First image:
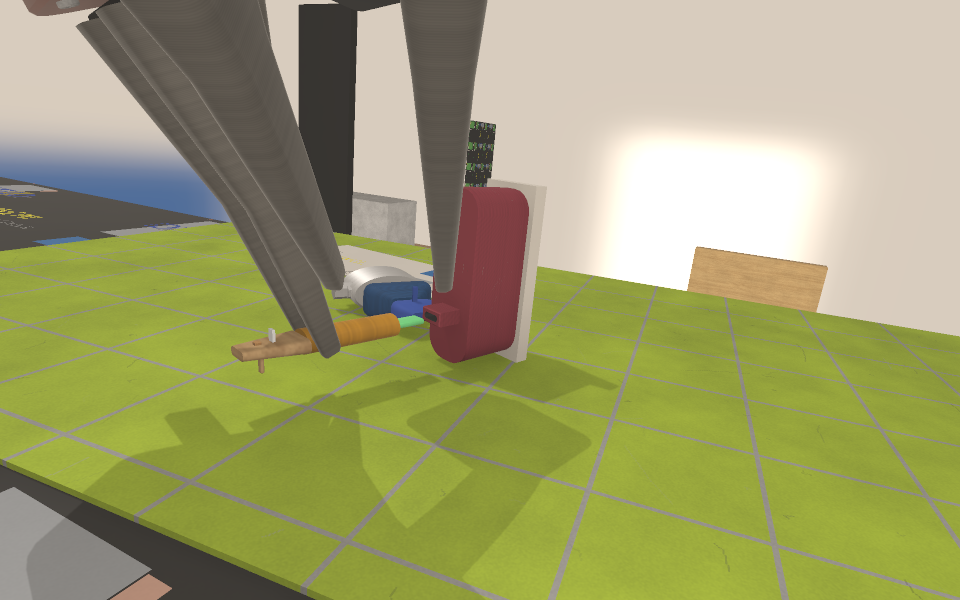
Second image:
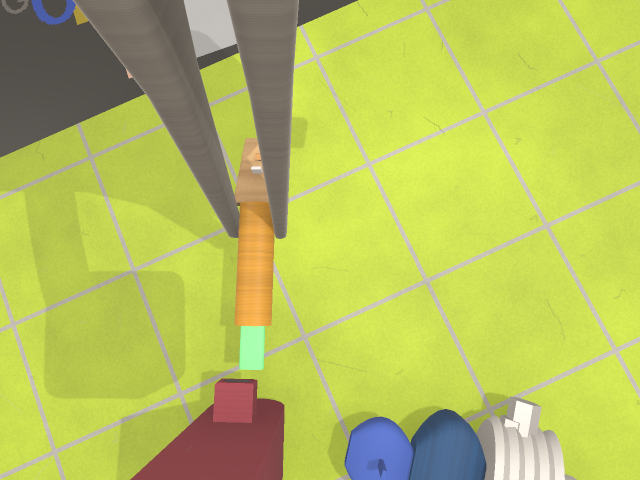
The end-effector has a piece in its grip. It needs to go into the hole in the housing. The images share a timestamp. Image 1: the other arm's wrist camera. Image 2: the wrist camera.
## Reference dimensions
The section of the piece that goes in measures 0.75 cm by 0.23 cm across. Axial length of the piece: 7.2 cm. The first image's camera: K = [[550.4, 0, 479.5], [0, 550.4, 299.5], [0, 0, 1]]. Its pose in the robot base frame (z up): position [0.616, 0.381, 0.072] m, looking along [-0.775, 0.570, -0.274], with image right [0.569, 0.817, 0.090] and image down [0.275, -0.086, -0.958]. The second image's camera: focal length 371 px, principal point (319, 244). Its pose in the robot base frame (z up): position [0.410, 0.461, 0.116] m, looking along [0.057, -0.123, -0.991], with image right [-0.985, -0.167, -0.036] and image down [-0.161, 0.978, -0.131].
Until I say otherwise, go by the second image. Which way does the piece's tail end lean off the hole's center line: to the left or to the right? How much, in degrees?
0°
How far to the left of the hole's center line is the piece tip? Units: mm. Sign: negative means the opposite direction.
-4.1
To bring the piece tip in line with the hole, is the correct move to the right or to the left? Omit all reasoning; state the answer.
left
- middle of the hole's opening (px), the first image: (430, 316)
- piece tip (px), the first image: (418, 319)
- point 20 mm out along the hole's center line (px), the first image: (389, 324)
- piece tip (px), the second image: (251, 369)
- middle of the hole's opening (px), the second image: (236, 380)
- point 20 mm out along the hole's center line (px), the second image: (239, 312)
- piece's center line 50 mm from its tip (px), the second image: (257, 206)
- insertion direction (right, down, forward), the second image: [-0.02, 0.99, -0.13]
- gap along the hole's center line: 3.1 mm
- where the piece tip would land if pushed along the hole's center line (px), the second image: (250, 379)
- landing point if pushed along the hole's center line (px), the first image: (424, 318)
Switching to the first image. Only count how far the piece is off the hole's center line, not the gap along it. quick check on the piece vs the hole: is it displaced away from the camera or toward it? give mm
away from the camera, 4.2 mm
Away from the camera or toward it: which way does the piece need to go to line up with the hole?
toward
